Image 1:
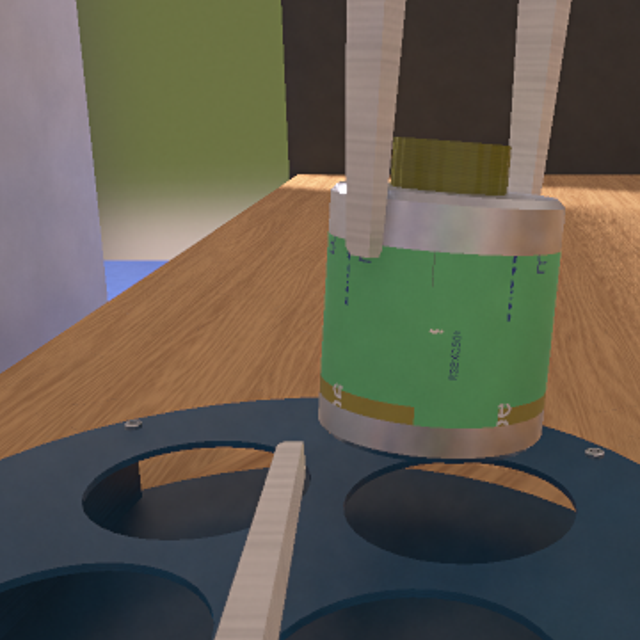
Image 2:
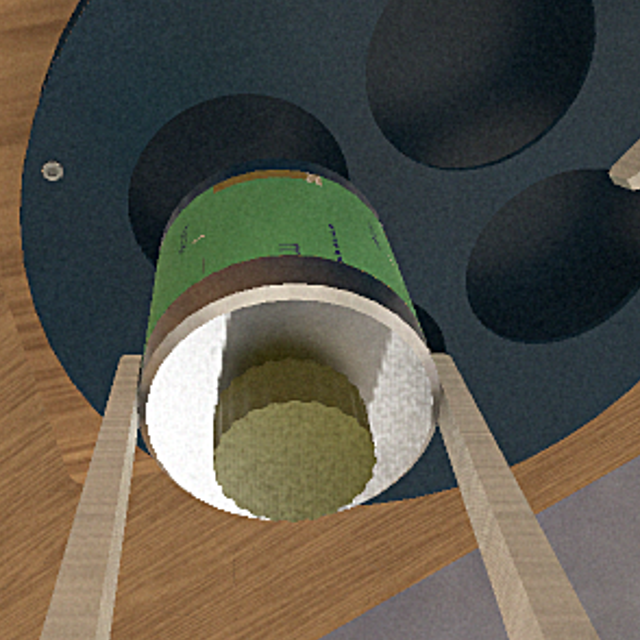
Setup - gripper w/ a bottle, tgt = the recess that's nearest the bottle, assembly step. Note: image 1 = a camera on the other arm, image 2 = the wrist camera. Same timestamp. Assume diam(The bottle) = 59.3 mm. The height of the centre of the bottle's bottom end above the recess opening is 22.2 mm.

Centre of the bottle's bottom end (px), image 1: (429, 428)
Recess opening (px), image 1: (459, 503)
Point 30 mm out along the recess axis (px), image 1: (460, 400)
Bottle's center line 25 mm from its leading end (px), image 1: (436, 336)
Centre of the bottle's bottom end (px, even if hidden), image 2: (272, 259)
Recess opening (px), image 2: (240, 203)
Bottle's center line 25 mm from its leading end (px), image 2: (277, 312)
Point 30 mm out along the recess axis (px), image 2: (257, 254)
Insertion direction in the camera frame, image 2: [-0.13, -0.50, 0.86]
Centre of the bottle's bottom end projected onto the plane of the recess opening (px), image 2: (259, 221)
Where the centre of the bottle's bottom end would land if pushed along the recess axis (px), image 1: (429, 503)
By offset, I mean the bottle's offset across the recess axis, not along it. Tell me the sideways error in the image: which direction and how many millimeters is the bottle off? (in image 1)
Left, 8 mm
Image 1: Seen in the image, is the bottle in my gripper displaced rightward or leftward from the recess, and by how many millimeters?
Leftward, 8 mm
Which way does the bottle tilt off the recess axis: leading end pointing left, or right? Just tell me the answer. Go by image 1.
Left
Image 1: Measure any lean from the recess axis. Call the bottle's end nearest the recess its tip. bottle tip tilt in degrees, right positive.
-5
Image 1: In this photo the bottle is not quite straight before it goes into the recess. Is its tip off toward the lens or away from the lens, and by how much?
Toward the lens, 5°
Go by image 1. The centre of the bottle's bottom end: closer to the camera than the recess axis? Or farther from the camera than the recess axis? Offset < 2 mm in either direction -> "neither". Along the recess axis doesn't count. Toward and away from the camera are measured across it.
neither
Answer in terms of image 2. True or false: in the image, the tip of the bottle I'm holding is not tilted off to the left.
True
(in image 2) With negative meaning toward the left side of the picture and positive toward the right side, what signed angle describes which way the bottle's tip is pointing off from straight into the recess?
+7°
